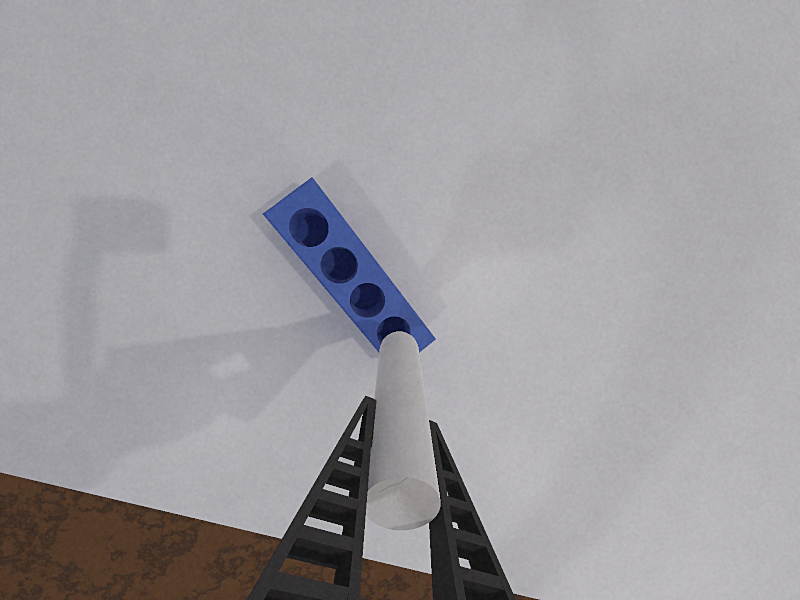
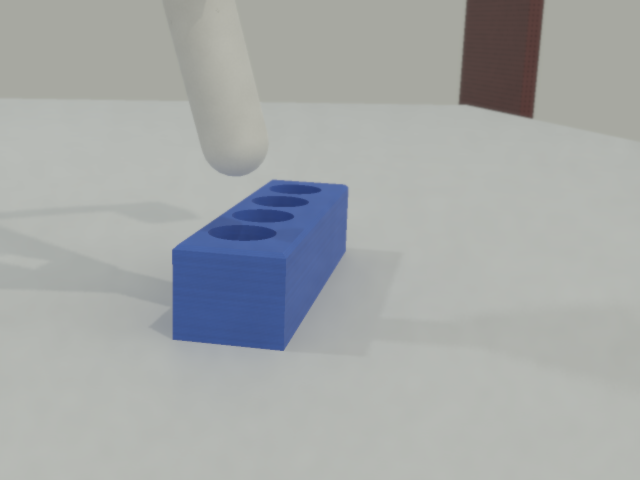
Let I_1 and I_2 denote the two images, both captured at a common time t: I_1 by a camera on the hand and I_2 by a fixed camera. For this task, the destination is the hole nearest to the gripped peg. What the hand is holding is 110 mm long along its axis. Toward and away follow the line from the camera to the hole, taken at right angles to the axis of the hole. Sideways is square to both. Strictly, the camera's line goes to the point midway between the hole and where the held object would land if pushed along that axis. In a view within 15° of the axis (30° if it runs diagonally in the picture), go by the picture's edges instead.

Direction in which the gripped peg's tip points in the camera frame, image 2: [0.23, 0.94, 0.25]
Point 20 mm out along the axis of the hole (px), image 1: [398, 340]
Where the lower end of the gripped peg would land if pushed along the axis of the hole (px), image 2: [242, 232]
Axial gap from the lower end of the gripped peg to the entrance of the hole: 22.6 mm
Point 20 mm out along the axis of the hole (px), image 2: [243, 181]
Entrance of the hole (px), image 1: [393, 333]
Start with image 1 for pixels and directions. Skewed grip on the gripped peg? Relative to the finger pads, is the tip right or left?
Right
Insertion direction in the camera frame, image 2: [-0.04, 0.97, 0.24]
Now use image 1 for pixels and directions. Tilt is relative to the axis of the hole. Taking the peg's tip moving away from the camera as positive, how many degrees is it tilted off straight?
-6°
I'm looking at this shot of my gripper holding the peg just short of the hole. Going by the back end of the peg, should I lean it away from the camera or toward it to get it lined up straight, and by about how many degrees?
Toward the camera, 6°
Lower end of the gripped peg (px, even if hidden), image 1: [399, 341]
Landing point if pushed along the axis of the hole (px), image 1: [393, 333]
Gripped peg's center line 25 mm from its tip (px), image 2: [226, 110]
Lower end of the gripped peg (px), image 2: [243, 174]
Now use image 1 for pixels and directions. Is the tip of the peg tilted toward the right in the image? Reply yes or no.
yes
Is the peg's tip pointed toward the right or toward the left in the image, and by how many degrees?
Toward the right, 14°
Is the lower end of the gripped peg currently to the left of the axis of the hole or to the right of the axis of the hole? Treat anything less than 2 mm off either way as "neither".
neither
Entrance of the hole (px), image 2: [242, 232]
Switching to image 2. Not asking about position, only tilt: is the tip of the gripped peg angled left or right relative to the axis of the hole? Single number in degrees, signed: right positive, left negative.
15
